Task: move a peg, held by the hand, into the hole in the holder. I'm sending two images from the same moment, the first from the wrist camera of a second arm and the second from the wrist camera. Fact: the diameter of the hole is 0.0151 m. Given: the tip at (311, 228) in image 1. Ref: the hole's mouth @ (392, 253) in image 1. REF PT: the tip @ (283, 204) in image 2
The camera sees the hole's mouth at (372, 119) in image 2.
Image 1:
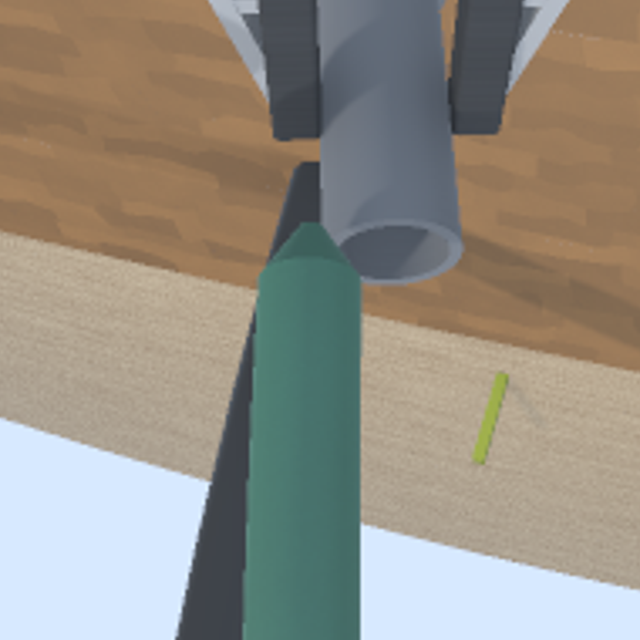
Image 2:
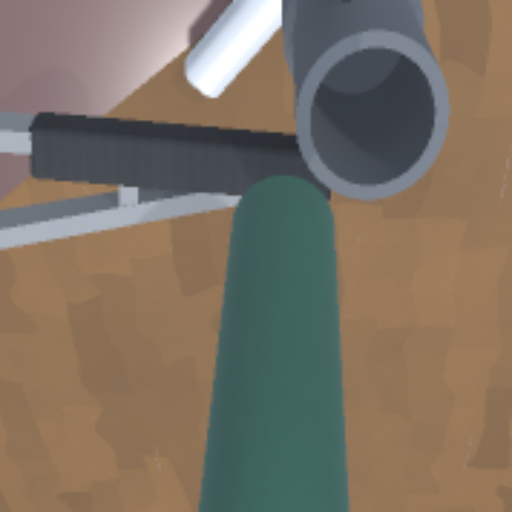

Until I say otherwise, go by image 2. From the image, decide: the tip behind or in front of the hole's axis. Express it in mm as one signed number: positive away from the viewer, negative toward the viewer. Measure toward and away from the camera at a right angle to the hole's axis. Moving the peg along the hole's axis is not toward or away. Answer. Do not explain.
7.8

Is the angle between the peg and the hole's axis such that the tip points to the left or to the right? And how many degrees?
1.2 degrees right

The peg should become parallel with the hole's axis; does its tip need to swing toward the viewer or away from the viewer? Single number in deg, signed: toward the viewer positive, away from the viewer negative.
-2.3

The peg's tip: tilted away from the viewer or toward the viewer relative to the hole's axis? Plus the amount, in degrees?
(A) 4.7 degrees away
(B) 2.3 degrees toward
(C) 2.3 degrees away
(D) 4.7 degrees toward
B
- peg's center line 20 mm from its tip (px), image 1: (307, 378)
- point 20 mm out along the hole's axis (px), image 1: (401, 396)
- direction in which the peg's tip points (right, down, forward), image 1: [-0.01, -0.87, 0.50]
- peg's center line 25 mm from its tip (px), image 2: (280, 294)
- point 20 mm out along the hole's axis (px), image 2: (384, 173)
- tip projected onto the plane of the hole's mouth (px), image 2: (283, 201)
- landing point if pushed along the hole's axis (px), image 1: (311, 219)
